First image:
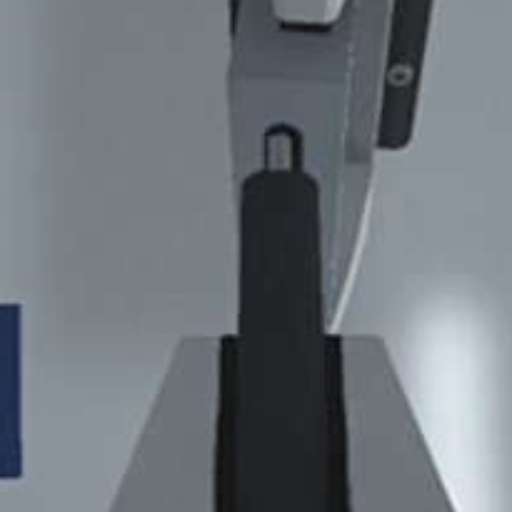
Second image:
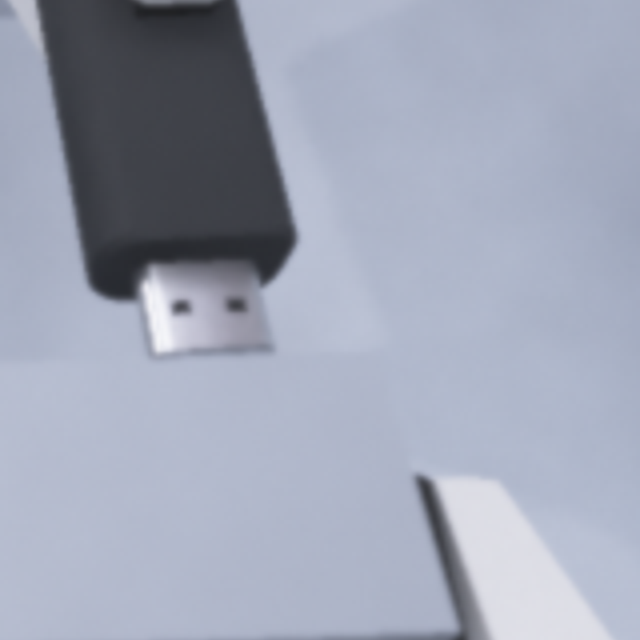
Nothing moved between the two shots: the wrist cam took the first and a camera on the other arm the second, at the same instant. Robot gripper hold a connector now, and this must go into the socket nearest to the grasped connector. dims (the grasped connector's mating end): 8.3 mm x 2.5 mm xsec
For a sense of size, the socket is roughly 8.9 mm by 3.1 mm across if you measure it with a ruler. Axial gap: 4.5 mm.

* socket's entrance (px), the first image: (283, 156)
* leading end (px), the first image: (279, 159)
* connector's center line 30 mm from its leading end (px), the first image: (281, 401)
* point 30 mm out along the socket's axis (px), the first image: (253, 376)
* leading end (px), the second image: (213, 360)
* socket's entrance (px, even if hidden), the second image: (161, 420)
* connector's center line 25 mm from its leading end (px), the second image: (146, 57)
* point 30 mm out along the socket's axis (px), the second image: (92, 79)
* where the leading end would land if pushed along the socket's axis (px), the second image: (226, 417)
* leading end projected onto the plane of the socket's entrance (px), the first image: (283, 130)
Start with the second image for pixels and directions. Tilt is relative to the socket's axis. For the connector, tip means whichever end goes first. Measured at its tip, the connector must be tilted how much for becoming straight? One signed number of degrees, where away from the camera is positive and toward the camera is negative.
-6°
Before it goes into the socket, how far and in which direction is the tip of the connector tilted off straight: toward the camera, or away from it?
6° away from the camera
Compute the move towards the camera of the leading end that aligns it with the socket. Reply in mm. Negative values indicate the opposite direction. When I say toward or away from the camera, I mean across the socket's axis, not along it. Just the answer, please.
1.4
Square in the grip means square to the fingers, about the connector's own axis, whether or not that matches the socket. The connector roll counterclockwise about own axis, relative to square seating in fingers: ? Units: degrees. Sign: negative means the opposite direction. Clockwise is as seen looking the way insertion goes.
0
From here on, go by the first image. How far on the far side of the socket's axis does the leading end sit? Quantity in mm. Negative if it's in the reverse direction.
-4.1
